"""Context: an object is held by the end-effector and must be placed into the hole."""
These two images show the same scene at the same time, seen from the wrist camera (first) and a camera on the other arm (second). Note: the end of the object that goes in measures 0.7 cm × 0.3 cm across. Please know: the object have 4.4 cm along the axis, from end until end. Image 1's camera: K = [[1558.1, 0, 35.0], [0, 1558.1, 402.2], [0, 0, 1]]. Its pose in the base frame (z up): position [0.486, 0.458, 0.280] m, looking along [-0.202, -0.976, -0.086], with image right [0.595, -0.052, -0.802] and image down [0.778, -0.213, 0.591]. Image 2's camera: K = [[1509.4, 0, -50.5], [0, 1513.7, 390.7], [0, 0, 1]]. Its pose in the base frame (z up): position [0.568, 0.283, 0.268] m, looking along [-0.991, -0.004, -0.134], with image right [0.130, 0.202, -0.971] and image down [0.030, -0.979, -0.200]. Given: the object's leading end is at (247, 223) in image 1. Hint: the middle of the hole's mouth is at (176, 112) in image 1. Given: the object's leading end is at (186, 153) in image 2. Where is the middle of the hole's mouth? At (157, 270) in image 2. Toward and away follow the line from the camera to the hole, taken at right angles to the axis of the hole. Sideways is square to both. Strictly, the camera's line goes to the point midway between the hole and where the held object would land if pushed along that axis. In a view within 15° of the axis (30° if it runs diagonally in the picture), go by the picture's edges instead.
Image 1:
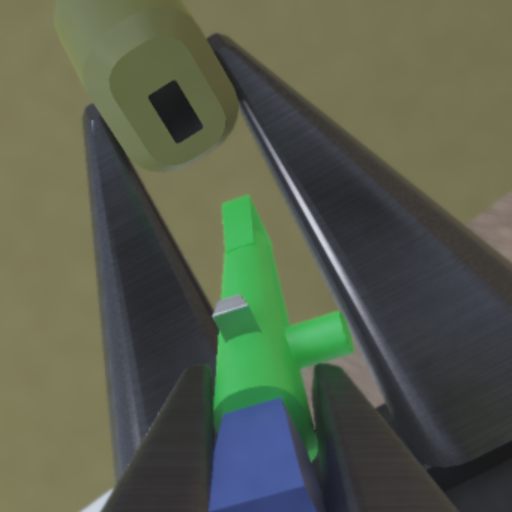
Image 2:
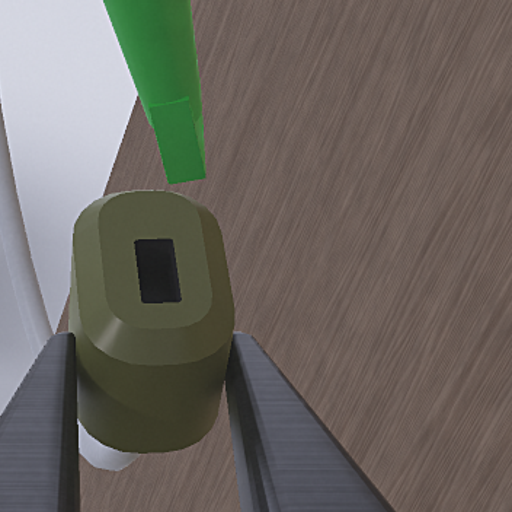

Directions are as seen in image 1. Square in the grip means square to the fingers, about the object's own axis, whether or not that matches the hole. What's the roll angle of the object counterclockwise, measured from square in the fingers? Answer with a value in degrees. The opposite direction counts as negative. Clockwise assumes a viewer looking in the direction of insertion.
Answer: +22
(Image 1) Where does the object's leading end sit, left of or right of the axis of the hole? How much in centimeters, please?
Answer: right, 0.1 cm
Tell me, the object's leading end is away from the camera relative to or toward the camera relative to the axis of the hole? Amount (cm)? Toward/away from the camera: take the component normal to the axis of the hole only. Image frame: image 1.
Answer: away, 0.4 cm
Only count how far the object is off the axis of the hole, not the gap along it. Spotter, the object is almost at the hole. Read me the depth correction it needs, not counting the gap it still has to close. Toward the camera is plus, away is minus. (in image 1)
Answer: +4 mm
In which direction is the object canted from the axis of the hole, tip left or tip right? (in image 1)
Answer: right
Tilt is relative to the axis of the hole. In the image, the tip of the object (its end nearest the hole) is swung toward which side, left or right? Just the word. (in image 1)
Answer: right
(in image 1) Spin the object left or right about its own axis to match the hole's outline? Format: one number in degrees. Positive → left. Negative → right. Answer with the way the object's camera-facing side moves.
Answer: +5
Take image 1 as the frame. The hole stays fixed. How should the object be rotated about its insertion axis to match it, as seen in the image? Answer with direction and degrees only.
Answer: counterclockwise 5 degrees
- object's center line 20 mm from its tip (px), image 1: (258, 353)
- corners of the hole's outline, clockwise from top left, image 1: (146, 96), (175, 78), (204, 127), (176, 144)
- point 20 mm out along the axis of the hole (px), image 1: (233, 211)
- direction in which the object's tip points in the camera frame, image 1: [0.04, -0.69, 0.72]
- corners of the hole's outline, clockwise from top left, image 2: (133, 239), (172, 238), (182, 302), (141, 303)
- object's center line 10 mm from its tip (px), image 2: (162, 52)
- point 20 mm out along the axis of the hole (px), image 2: (176, 103)
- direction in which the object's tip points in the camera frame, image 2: [0.29, 0.63, 0.72]
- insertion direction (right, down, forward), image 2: [0.03, 0.59, 0.81]
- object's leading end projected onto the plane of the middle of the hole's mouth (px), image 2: (167, 301)
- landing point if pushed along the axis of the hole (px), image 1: (194, 133)
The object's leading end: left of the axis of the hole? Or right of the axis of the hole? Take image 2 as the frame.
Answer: right
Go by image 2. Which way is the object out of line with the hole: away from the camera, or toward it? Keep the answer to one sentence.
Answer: It is out of line toward the camera.
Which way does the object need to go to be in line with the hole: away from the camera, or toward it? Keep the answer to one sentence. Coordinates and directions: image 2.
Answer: It needs to go away from the camera.
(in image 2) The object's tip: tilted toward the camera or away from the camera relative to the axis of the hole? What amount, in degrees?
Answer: toward, 2°
